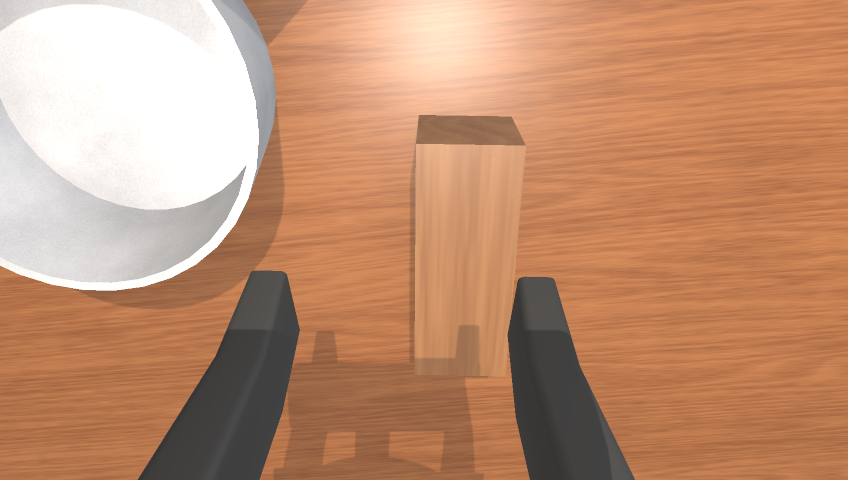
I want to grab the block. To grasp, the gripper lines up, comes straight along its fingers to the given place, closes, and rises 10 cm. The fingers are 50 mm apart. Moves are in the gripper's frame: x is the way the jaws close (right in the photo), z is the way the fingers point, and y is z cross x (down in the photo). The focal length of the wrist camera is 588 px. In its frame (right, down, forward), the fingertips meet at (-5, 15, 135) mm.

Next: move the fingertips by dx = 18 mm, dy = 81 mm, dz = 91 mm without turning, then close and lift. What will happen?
It's held firmly, and lifts cleanly.

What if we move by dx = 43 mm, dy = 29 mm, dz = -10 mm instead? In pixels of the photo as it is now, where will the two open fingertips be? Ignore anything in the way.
(475, 412) and (675, 417)

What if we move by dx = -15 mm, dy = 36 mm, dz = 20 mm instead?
(274, 324) and (443, 328)
